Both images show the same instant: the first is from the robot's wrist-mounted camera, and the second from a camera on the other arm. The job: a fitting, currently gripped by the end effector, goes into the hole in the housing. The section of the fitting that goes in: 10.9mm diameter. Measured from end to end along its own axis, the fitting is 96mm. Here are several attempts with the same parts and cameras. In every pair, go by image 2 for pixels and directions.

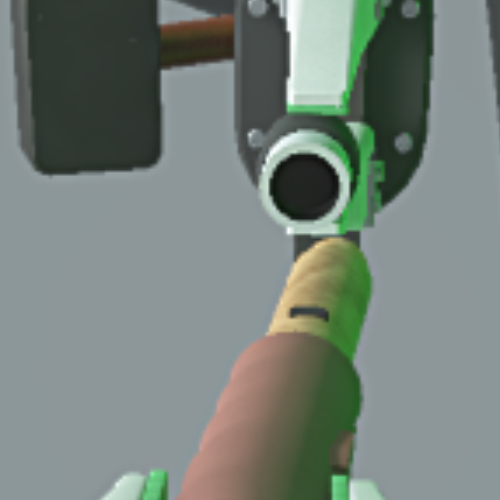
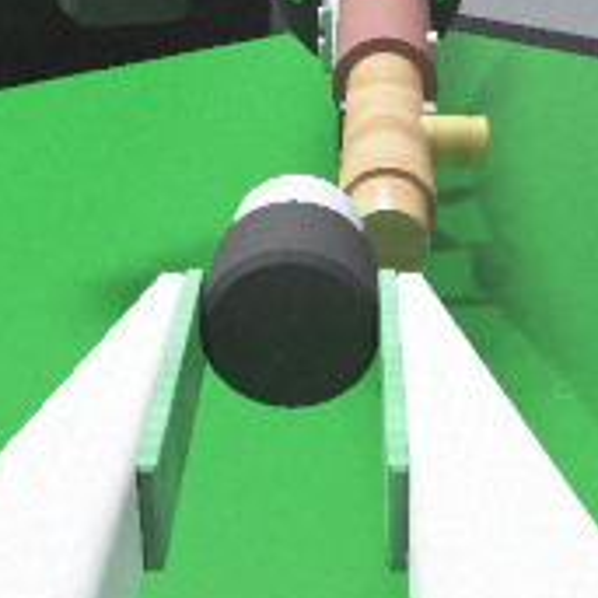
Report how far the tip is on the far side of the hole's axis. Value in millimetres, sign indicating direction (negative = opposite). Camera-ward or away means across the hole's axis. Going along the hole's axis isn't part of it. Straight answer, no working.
6.0

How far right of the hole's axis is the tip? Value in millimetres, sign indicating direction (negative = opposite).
11.1
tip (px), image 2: (387, 244)
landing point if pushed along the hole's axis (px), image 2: (389, 281)

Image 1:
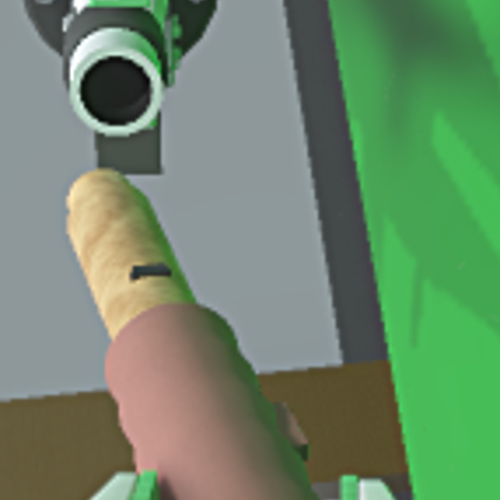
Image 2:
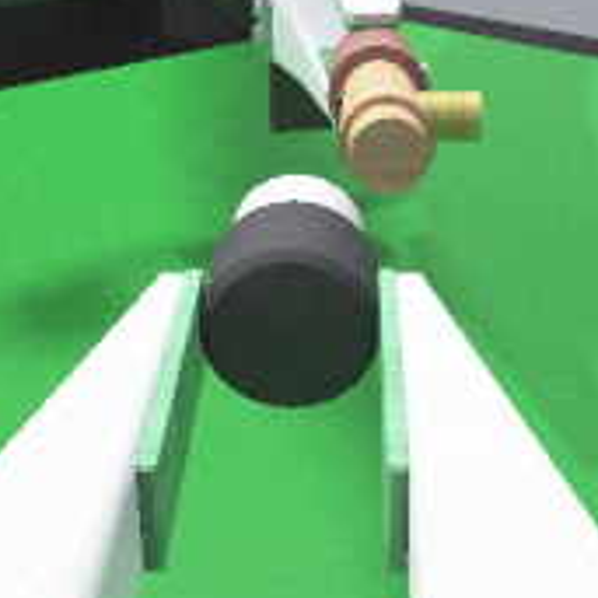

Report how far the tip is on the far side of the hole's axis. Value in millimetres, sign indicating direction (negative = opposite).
-3.2

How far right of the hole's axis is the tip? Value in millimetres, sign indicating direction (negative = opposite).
11.4
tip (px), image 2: (389, 155)
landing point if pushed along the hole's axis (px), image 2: (393, 212)

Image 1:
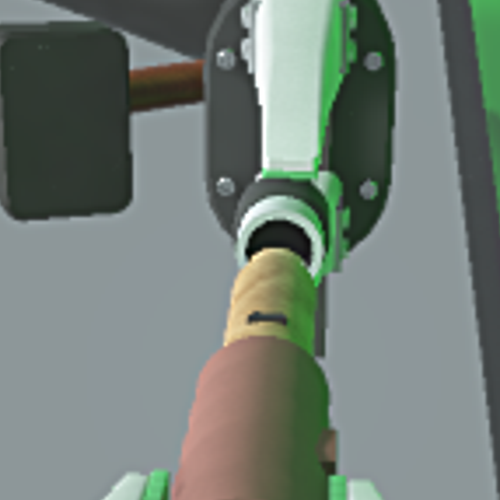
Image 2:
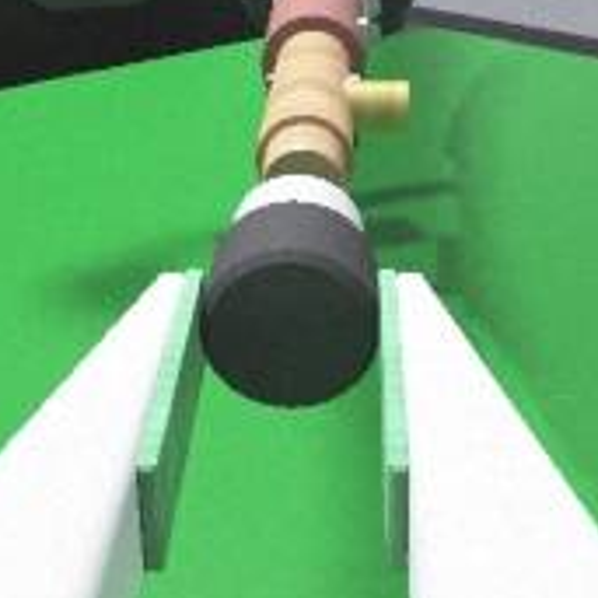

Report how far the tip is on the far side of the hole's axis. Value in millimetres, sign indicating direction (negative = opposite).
0.0

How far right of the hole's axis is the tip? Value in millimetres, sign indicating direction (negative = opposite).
0.0
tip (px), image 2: (302, 186)
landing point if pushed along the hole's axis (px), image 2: (298, 235)

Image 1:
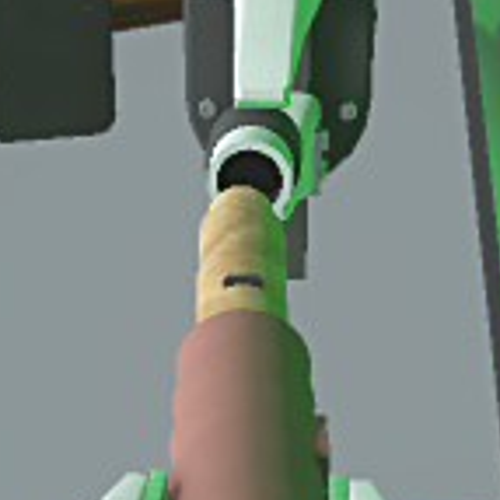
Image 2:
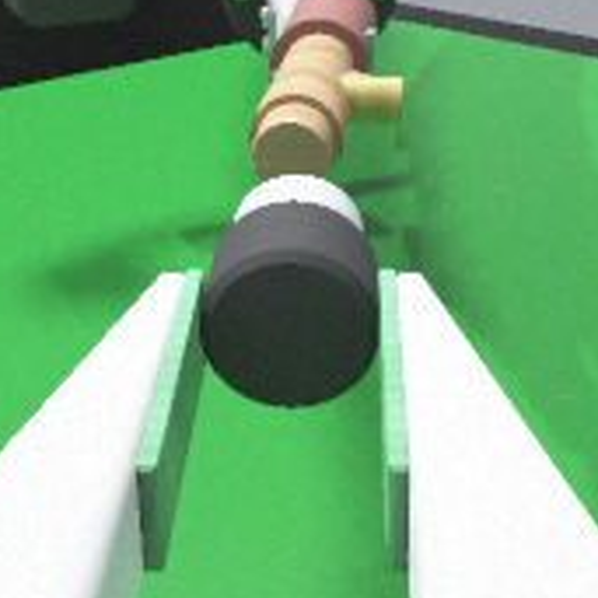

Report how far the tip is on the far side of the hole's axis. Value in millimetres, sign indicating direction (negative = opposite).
0.3

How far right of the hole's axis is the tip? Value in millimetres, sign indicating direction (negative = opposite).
-2.1
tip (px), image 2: (289, 158)
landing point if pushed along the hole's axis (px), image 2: (280, 235)
